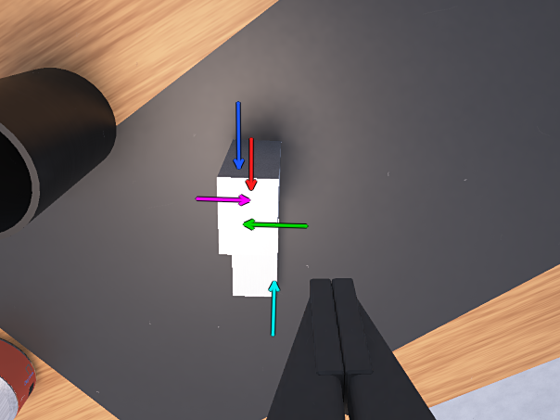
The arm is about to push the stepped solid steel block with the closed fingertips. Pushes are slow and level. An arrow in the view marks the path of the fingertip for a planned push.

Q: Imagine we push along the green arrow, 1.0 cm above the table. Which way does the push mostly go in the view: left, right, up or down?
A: left

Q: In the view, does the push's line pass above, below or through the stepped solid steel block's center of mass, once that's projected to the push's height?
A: Below it

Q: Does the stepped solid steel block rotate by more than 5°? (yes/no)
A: yes
